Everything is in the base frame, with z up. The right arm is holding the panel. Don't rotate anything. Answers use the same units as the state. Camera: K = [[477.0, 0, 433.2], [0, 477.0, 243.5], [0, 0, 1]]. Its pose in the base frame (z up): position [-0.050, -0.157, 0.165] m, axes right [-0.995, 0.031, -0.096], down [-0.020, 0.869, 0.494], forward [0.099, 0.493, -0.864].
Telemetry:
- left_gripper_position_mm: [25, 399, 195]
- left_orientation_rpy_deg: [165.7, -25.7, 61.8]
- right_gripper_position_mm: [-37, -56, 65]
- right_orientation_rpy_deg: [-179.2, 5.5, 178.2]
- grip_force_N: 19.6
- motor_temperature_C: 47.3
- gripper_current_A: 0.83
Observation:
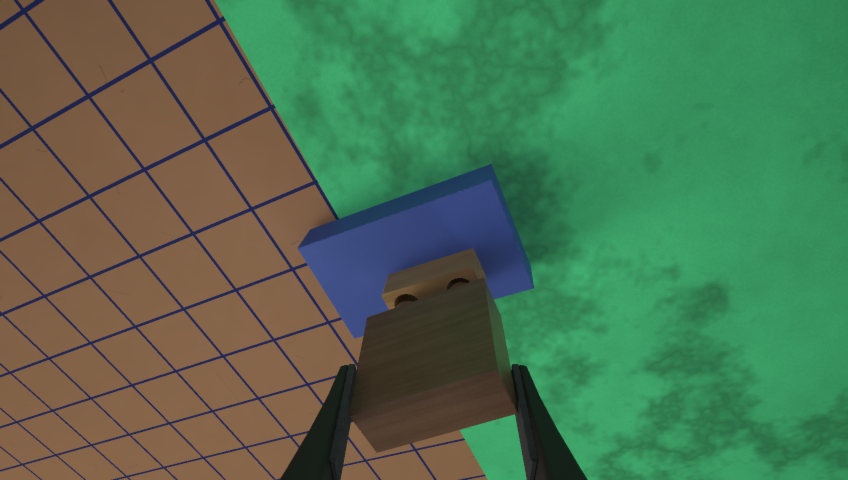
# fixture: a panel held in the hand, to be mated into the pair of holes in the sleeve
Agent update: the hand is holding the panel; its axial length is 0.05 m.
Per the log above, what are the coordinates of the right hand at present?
[-37, -56, 65]

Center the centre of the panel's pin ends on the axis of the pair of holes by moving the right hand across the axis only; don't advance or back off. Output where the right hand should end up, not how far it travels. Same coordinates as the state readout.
[-37, -56, 65]
